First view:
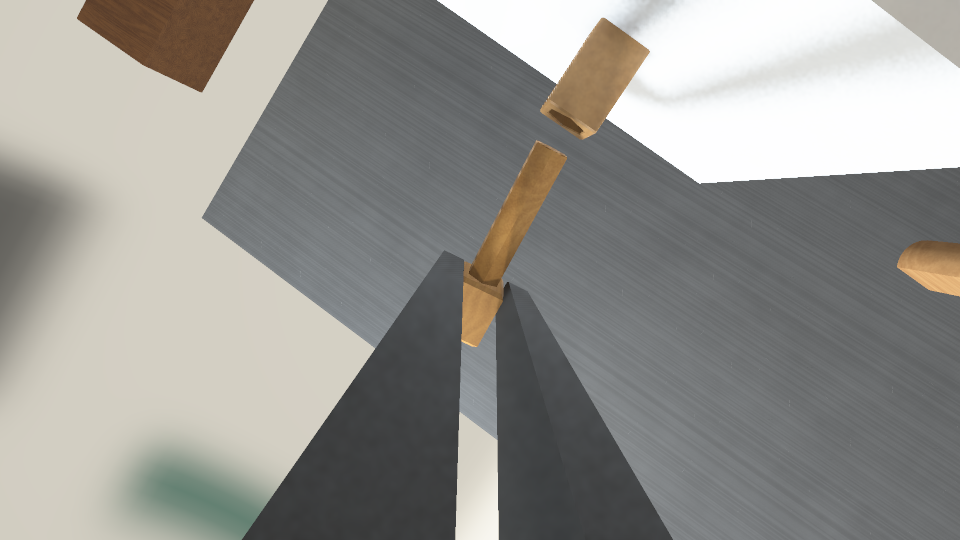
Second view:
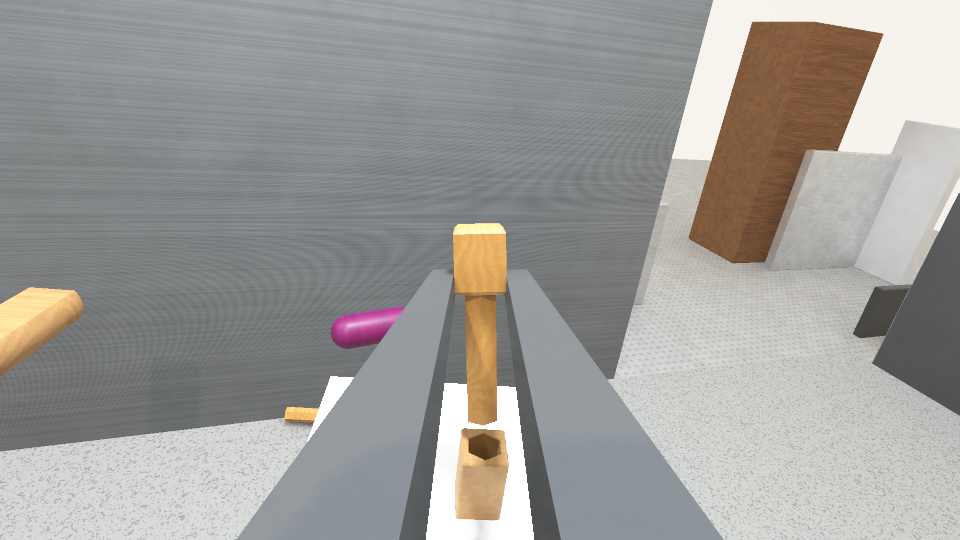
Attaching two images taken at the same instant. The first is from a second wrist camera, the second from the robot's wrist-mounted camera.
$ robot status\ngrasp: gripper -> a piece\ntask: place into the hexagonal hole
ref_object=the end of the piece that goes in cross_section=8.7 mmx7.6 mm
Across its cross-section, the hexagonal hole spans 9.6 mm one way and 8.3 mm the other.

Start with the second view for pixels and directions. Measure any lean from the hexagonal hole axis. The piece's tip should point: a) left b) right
a

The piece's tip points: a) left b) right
b

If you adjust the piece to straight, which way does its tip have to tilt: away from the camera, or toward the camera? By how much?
Away from the camera, 11.3 degrees

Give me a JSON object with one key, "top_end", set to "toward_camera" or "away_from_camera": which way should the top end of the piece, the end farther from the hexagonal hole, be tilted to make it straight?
{"top_end": "toward_camera"}

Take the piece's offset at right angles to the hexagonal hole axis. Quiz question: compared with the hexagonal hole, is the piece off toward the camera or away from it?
Away from it

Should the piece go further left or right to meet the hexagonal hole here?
right

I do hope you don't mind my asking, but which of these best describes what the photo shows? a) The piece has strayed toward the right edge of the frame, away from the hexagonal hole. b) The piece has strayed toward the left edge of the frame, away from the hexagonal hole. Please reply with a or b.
b
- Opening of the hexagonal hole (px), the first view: (565,122)
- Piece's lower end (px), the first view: (551,148)
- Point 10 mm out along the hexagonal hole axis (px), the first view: (539,161)
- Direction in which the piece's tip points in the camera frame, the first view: [0.44, -0.84, -0.33]
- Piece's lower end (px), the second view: (482,417)
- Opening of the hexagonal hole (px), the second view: (484,445)
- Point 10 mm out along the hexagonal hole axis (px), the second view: (488,415)
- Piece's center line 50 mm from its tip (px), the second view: (479,228)
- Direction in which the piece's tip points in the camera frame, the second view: [0.02, 0.98, 0.21]
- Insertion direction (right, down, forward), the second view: [-0.11, 0.91, 0.41]
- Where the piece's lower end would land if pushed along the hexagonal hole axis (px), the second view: (480,434)
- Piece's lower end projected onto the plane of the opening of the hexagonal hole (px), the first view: (565,127)
